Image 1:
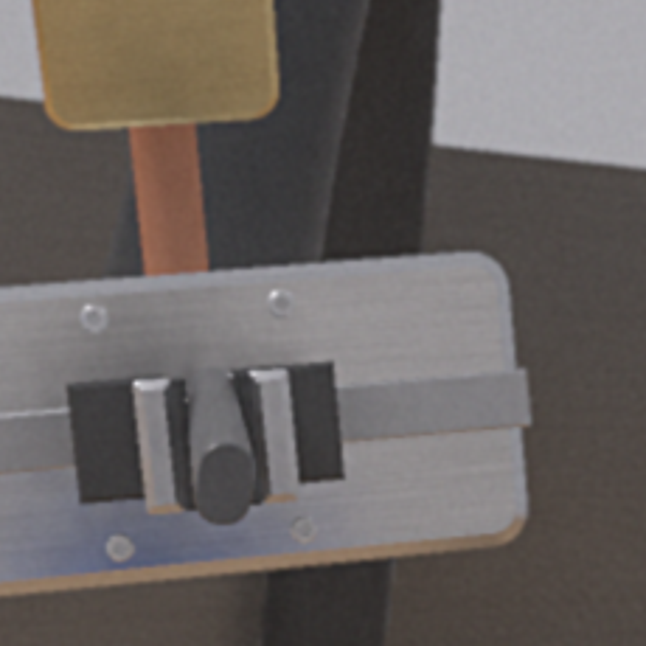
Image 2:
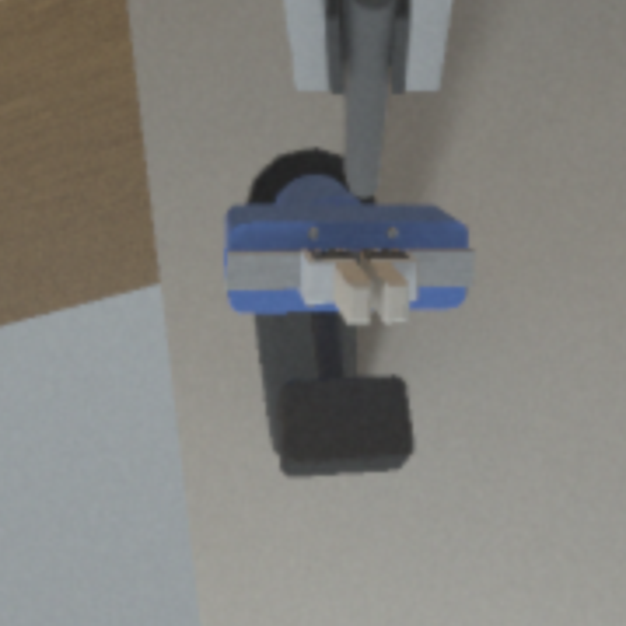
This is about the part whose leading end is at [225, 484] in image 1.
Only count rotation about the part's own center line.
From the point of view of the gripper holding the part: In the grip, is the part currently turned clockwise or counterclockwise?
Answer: counterclockwise
